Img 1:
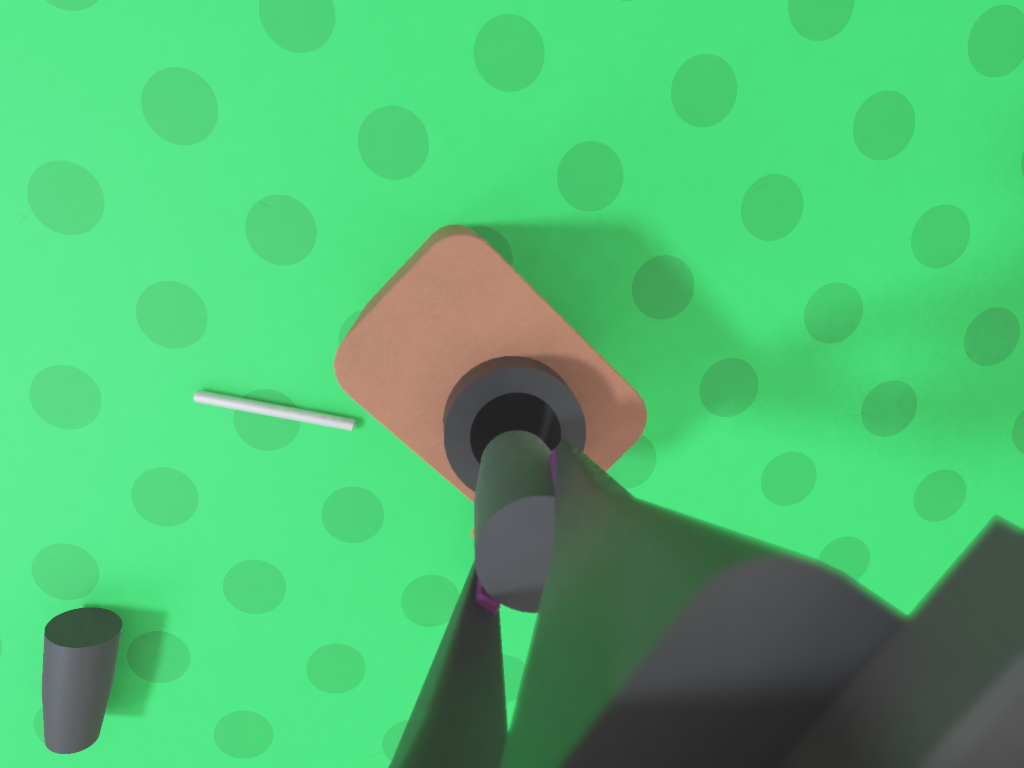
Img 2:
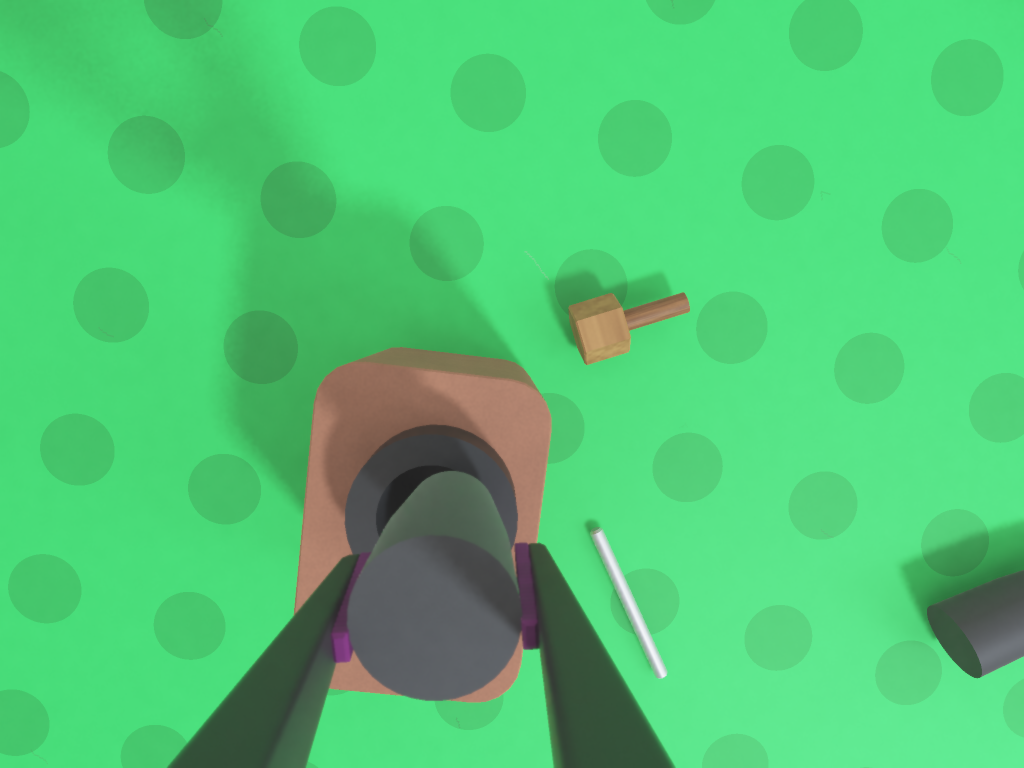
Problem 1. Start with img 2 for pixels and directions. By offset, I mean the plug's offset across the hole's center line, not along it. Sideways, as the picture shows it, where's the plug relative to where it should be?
Too far right
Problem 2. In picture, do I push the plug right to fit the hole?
No
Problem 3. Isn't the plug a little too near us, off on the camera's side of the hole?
Yes
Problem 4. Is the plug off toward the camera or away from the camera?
toward the camera
